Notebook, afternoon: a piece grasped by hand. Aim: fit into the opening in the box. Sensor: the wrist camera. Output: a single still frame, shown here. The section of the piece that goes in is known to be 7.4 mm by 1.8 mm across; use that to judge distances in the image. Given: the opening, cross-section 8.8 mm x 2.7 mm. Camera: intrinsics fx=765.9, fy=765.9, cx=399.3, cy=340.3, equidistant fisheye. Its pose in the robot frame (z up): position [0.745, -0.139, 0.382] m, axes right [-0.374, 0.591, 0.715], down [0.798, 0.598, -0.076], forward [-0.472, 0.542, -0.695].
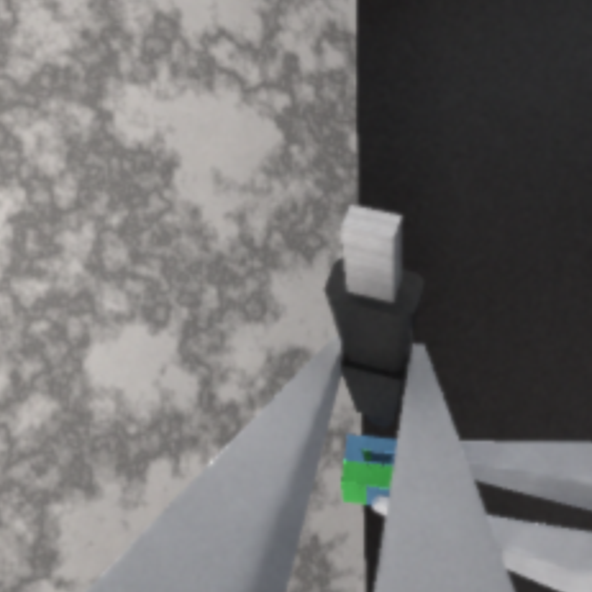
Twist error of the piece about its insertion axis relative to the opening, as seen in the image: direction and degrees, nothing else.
clockwise 10°
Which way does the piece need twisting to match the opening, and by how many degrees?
Counterclockwise, 10°
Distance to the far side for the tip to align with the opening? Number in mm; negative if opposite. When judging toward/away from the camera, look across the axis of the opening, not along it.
-5.8
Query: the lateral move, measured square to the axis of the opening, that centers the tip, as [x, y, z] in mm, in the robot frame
[5.5, 1.1, 1.3]
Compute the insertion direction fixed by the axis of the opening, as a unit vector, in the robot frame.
[0.00, 0.75, -0.66]
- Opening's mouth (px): (378, 456)
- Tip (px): (380, 423)
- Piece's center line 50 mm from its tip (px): (375, 319)
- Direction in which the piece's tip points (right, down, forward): [0.00, 0.50, 0.86]
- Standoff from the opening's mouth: 8.4 mm
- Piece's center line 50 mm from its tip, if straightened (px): (380, 319)
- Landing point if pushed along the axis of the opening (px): (380, 436)
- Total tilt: 1°
